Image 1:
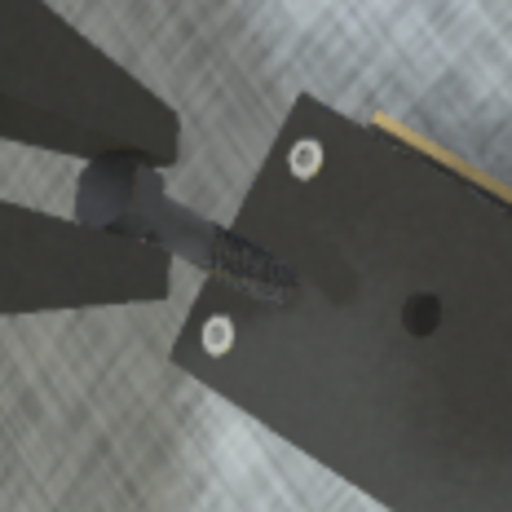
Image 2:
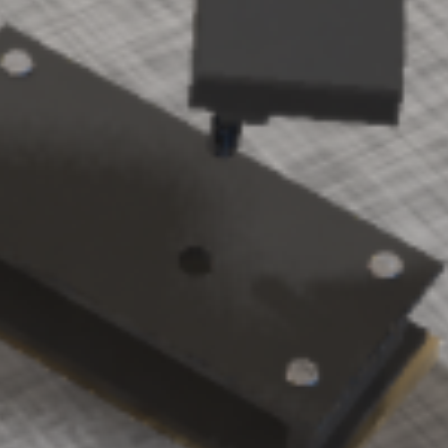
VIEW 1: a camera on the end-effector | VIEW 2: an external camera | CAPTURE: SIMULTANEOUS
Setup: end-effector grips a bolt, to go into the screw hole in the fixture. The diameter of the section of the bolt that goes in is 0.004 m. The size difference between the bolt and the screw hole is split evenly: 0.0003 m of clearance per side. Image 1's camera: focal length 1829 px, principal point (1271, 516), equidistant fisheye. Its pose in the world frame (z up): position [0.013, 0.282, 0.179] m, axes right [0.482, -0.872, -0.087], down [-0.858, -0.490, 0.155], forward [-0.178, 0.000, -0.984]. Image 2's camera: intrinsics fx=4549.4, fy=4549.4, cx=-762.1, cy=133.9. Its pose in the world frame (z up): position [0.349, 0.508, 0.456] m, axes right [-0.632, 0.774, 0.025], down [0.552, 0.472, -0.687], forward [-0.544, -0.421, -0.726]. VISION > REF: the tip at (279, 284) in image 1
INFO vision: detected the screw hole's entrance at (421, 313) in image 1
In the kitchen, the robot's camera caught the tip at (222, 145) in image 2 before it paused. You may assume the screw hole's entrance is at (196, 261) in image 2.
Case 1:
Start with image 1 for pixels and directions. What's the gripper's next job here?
Swing the bolt's tail end 8° down in the image, pivoting on its tip. Shift the bolt 1 mm closer to the camera. Then guide it straight in.
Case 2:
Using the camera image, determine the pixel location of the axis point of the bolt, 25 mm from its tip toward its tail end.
(118, 197)
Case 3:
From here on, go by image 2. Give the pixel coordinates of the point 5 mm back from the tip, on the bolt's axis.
(226, 127)
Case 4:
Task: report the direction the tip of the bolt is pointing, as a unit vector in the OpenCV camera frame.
[0.11, 0.45, 0.88]
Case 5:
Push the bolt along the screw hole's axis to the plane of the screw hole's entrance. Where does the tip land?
(205, 261)
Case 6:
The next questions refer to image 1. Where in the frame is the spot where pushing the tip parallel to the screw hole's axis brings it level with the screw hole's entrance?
(411, 315)
